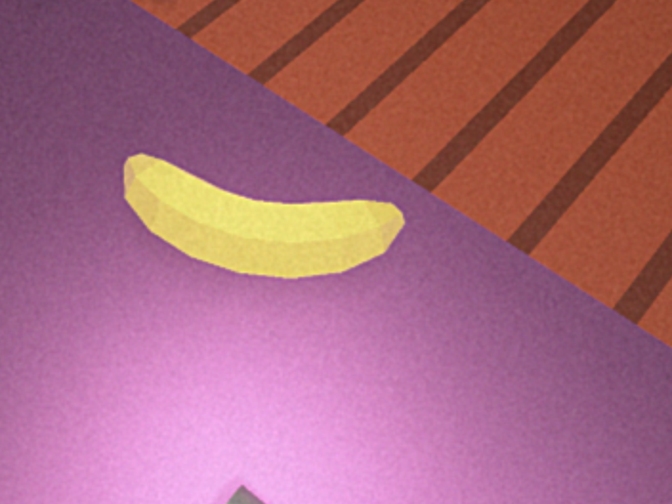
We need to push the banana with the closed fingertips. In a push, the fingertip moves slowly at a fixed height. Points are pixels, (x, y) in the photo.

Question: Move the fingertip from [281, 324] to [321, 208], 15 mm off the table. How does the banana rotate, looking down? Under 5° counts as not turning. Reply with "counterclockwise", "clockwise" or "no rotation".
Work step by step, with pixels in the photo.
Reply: In the photo, it goes mostly up.
The center of mass is at [251, 223].
The push's line passes right of the center of mass.
Pushing up, right of the center of mass, turns it counterclockwise.
Answer: counterclockwise
